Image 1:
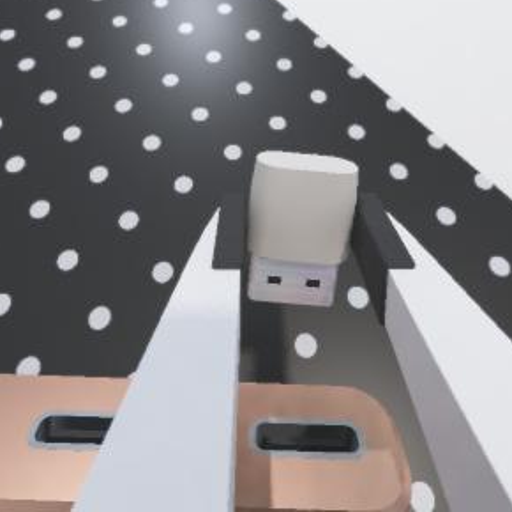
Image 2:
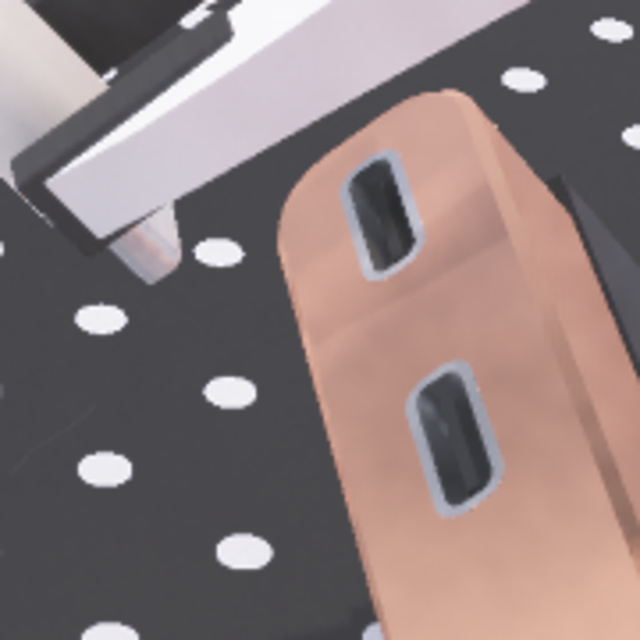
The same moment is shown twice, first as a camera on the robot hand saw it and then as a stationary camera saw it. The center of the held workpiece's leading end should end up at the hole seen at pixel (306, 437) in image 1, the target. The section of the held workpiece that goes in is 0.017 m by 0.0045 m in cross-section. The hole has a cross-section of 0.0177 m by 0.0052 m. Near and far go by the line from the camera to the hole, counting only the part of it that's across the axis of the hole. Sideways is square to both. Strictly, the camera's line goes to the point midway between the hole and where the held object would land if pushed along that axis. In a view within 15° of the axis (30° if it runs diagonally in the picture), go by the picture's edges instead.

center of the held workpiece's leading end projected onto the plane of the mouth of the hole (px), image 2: (250, 324)
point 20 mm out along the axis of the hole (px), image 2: (260, 82)
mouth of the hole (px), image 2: (381, 214)
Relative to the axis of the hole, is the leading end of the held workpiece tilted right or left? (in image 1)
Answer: left
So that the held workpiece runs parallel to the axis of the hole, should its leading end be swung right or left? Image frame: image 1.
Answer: right
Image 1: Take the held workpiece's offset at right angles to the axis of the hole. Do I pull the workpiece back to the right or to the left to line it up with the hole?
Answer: right
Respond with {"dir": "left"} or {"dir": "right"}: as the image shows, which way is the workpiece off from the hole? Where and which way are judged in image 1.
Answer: {"dir": "left"}
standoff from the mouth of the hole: 15 mm
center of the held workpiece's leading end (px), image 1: (289, 297)
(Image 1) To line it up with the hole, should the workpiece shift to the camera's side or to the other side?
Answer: the camera's side
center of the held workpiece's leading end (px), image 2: (158, 232)
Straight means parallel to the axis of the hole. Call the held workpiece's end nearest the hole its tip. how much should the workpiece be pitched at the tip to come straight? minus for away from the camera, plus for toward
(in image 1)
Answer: -2.0°
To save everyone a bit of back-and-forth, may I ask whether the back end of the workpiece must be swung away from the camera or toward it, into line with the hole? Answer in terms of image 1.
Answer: Toward
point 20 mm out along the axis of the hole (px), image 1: (314, 335)
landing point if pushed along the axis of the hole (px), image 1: (285, 361)
